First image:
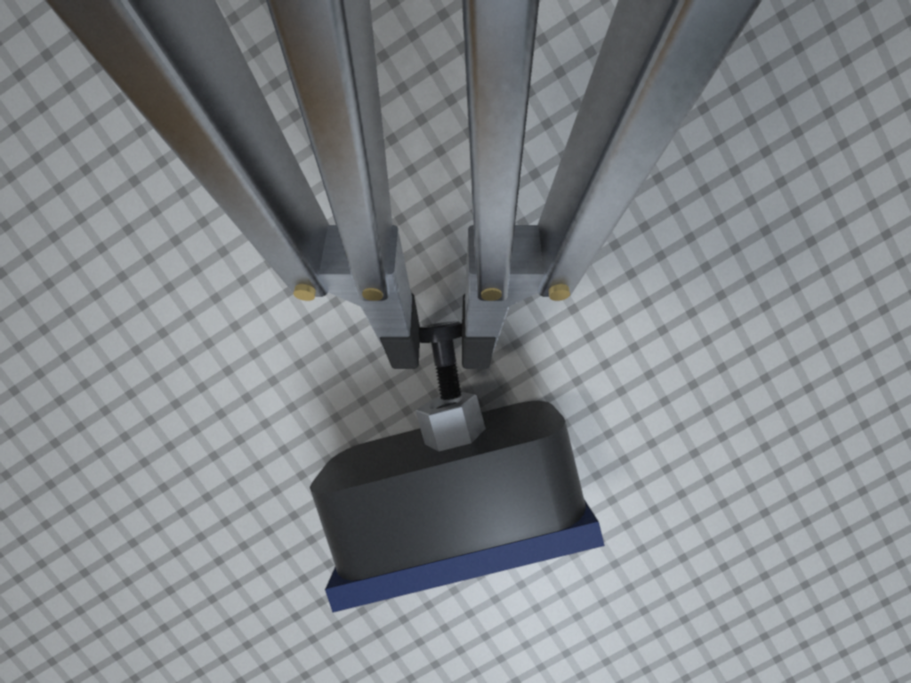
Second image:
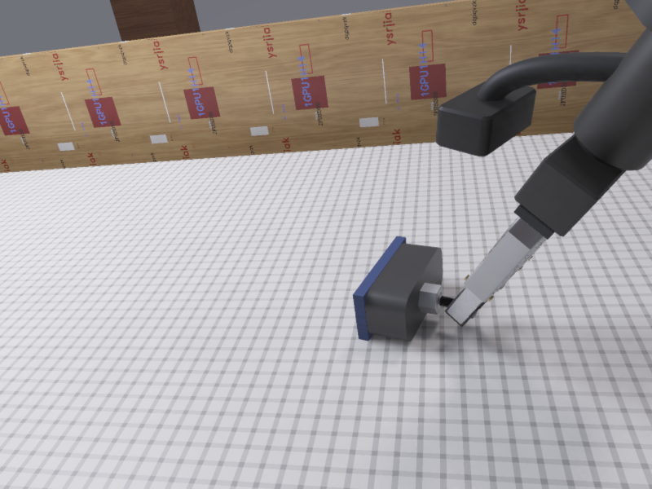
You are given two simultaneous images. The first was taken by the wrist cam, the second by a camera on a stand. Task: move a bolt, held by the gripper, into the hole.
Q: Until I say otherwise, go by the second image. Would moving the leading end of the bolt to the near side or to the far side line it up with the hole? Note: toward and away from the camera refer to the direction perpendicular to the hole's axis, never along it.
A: Far side
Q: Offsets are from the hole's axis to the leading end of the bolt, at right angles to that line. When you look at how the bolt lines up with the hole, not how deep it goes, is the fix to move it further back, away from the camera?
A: Yes
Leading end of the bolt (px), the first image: [451, 397]
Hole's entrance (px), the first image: [445, 402]
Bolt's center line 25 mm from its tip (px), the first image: [439, 327]
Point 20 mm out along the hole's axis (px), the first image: [430, 348]
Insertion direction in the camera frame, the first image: [0.26, 0.96, 0.11]
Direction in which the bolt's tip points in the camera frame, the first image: [0.15, 0.98, 0.12]
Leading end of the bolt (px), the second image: [441, 300]
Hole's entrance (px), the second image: [439, 300]
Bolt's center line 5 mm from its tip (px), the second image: [447, 302]
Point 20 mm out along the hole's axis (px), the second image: [466, 304]
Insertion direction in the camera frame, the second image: [-0.88, -0.11, 0.45]
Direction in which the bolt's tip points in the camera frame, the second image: [-0.83, -0.16, 0.53]
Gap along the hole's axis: 2 mm
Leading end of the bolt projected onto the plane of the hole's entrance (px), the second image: [438, 300]
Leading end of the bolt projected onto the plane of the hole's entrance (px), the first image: [452, 401]
